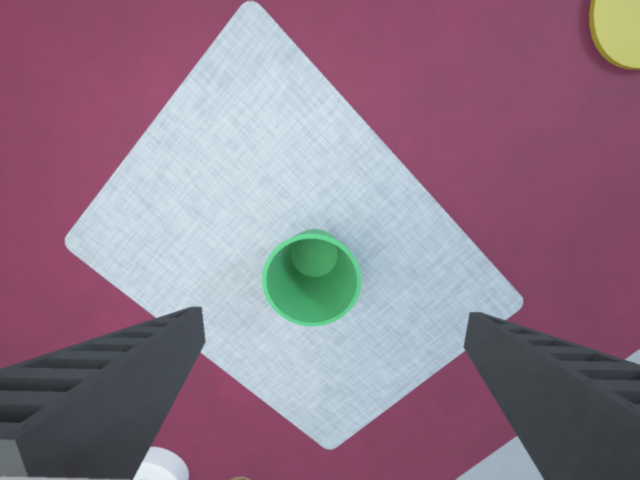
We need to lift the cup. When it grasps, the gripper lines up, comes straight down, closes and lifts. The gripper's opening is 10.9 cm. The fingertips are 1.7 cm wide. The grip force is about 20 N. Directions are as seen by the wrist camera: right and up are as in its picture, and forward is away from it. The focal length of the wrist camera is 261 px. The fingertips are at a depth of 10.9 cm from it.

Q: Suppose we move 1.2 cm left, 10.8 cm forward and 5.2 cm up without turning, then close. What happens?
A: It slips out as the fingers close.

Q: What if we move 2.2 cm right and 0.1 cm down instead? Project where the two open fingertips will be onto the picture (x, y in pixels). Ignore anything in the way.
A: (256, 328) and (518, 333)

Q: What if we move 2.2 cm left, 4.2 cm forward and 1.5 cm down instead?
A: (197, 326) and (386, 330)

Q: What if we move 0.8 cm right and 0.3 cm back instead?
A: (219, 326) and (489, 332)

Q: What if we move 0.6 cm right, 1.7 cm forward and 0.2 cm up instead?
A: (231, 309) and (458, 314)

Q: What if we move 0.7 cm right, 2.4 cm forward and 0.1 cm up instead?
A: (238, 307) and (453, 311)

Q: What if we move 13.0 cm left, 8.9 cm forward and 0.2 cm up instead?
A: (84, 283) and (228, 286)

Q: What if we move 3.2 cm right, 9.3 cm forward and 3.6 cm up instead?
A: (299, 239) and (440, 242)
